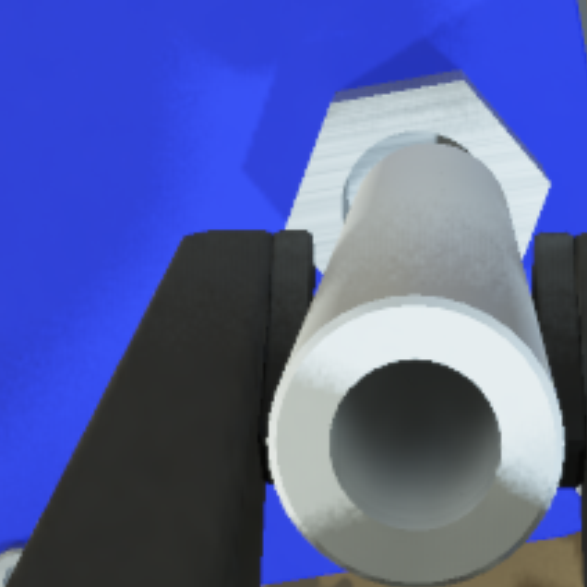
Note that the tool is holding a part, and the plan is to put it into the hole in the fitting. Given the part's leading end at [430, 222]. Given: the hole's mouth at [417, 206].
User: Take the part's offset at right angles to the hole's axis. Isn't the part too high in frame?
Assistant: Yes

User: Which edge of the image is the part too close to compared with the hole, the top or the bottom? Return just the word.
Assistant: top

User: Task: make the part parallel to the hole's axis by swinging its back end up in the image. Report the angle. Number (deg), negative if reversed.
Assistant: -2

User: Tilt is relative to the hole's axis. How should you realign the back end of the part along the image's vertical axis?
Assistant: Tilt it down

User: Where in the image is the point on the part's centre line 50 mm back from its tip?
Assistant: [421, 352]

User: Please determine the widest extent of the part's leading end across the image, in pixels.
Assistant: 159 px

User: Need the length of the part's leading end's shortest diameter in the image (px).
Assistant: 157 px

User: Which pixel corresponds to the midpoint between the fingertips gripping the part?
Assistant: [423, 251]

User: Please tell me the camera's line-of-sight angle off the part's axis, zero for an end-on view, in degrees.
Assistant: 8°

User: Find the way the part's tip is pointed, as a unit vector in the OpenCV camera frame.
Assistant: [0.05, -0.03, 1.00]

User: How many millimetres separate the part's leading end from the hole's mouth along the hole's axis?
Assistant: Hard to tell from nearly end-on: probably 14 to 33 mm. A side view would help.

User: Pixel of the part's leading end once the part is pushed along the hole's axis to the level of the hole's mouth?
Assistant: [429, 173]

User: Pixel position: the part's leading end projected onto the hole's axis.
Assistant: [415, 260]

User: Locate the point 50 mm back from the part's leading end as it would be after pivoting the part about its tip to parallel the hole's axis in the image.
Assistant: [433, 381]

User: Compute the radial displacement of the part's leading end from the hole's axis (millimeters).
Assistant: 3 mm
